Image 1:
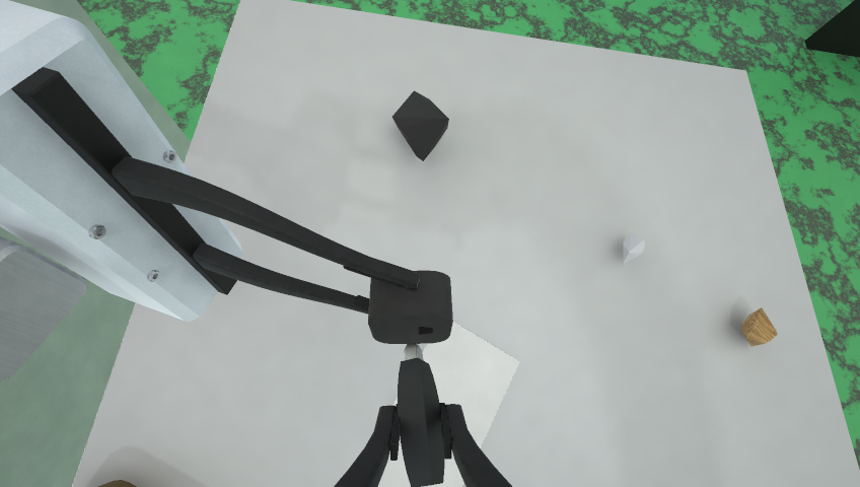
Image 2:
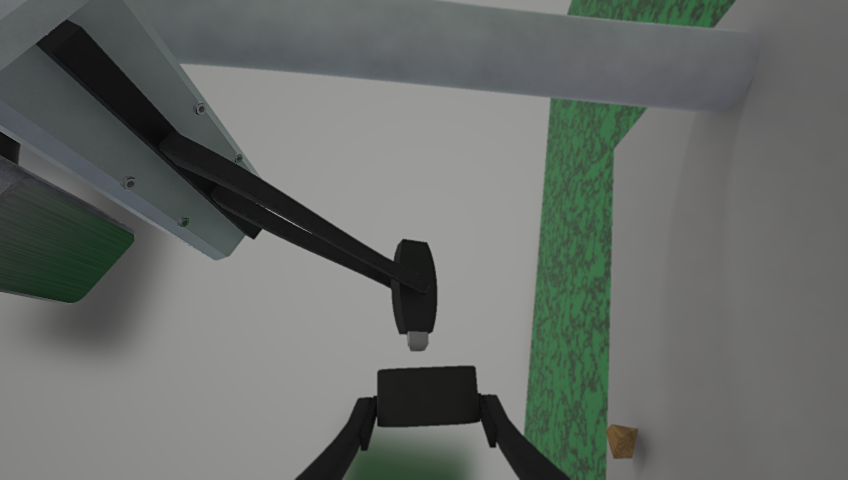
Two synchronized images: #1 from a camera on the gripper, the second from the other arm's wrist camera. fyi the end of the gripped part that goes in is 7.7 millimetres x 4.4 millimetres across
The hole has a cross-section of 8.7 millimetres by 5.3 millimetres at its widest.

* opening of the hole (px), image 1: [425, 330]
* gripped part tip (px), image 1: [413, 345]
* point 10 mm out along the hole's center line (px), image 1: [426, 358]
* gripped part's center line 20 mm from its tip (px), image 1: [419, 407]
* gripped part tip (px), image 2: [416, 350]
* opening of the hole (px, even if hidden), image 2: [424, 369]
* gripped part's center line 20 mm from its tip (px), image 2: [414, 294]
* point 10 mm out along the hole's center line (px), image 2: [423, 339]
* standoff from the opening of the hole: 5.9 mm
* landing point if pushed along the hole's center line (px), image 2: [417, 368]
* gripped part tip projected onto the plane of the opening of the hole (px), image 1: [413, 328]

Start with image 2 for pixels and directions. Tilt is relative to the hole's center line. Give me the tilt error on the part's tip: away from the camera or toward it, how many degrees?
Toward the camera, 5.7°

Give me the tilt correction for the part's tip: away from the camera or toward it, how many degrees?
Away from the camera, 5.7°

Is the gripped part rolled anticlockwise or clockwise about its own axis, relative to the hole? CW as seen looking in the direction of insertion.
anticlockwise

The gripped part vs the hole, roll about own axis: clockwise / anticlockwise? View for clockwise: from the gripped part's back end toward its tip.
anticlockwise

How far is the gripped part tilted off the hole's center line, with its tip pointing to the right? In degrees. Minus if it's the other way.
0.7

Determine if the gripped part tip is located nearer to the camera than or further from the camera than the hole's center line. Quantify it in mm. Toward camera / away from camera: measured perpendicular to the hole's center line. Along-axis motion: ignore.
nearer, 4.4 mm

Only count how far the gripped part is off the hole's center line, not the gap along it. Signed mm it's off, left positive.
2.6 mm

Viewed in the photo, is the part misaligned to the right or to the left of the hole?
Left
